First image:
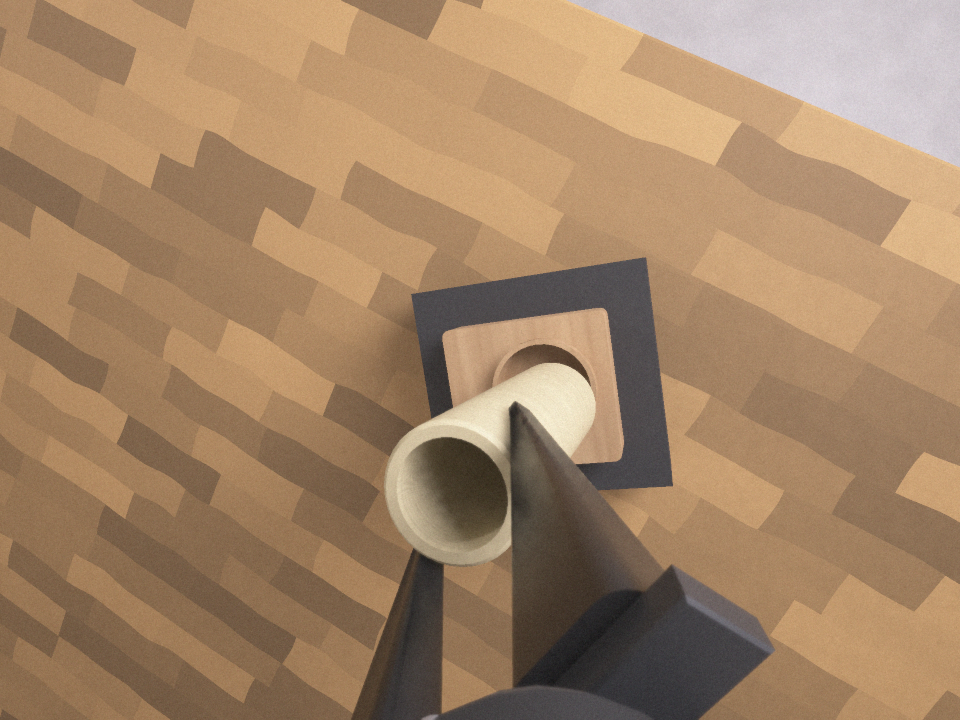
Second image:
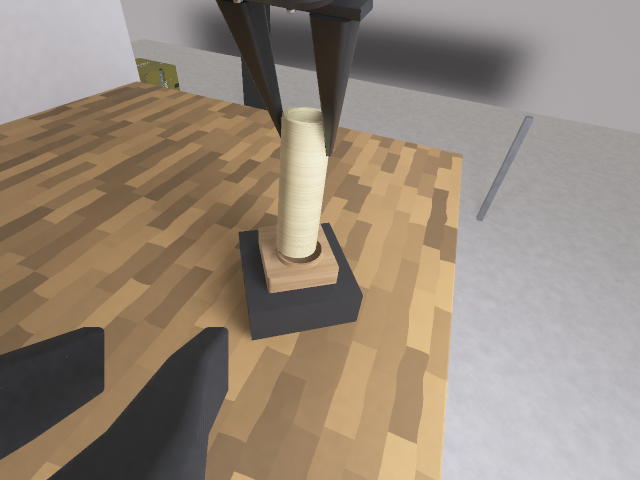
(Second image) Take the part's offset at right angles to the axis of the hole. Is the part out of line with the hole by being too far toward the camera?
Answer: Yes
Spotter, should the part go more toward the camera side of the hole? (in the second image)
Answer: No
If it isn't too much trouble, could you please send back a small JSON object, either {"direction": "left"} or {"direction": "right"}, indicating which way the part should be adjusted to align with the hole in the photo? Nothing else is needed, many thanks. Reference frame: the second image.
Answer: {"direction": "right"}
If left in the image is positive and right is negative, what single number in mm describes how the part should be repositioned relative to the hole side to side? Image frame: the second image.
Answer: -4 mm
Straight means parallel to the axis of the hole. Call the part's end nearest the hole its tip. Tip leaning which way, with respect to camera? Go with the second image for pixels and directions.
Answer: Toward the camera.
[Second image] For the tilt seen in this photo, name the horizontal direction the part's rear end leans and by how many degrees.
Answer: Right, 2°
